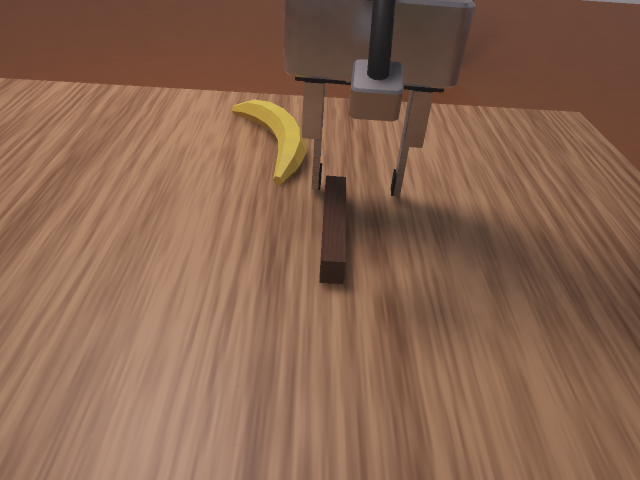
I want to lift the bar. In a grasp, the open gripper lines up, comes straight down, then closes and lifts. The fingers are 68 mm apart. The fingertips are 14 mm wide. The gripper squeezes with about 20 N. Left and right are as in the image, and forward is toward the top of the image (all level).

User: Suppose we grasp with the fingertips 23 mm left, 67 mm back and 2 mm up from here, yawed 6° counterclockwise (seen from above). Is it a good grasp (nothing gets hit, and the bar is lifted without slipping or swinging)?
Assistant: Yes
